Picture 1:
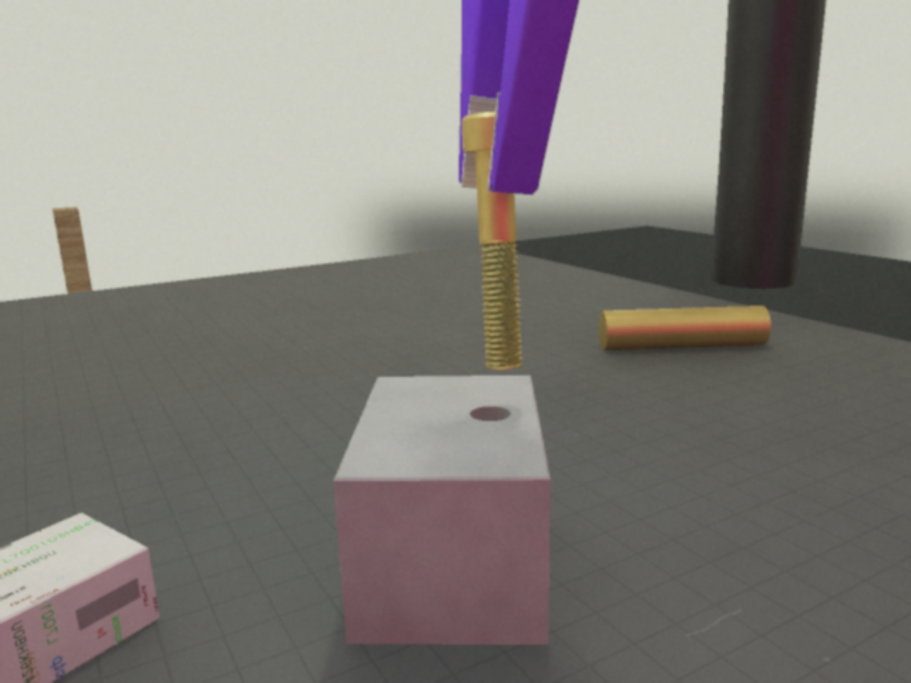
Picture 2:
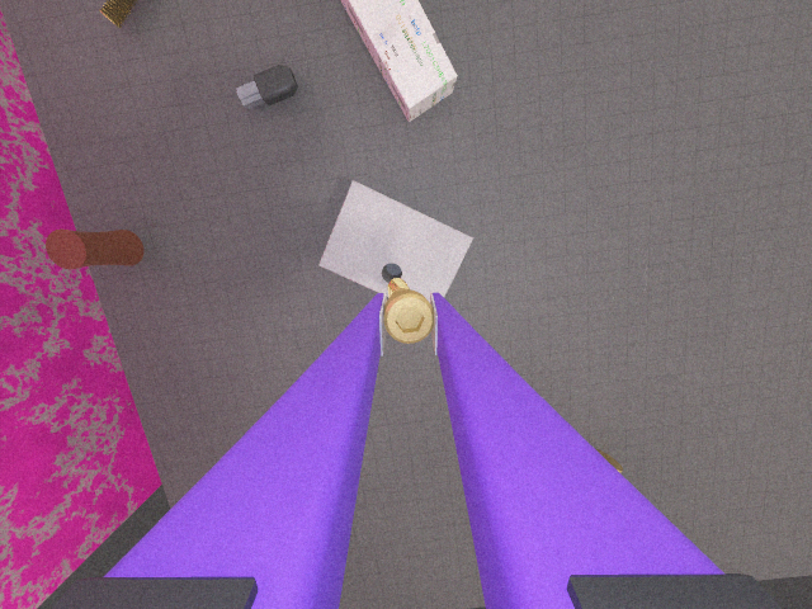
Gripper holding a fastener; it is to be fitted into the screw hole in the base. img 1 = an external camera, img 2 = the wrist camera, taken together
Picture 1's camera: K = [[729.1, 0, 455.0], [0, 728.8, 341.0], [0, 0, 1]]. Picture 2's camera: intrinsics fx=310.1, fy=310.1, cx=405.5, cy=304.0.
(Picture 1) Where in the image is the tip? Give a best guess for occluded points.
x=504, y=365
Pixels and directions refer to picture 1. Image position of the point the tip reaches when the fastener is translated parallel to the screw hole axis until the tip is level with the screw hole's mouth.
x=504, y=405
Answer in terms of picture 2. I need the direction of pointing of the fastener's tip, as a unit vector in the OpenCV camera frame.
[-0.08, -0.20, 0.98]
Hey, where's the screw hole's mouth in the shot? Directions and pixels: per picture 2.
x=391, y=273
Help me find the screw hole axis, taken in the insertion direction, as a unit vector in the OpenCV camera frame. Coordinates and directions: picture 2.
[0.00, -0.20, 0.98]
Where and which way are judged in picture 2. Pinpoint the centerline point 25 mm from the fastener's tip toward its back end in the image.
x=400, y=294
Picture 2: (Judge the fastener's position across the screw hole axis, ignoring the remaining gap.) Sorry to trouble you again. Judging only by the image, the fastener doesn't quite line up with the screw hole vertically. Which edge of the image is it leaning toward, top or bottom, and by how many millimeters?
Bottom, 7 mm
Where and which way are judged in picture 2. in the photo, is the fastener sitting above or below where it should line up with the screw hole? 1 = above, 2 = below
2
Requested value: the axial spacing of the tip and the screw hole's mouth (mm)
14 mm
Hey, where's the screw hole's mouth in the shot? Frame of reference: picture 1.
x=490, y=413
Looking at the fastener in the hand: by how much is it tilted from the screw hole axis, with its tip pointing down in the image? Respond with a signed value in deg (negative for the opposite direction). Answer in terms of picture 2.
0
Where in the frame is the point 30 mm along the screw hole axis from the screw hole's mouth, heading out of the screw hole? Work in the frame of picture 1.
x=488, y=322
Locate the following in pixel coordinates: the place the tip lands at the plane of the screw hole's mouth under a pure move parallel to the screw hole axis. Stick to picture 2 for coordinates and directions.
x=398, y=284
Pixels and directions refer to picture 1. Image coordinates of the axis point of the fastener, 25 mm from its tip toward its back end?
x=500, y=288
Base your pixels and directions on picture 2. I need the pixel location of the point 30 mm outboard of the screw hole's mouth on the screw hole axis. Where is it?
x=389, y=279
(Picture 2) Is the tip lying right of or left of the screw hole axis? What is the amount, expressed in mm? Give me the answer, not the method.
right, 4 mm
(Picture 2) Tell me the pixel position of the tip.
x=397, y=287
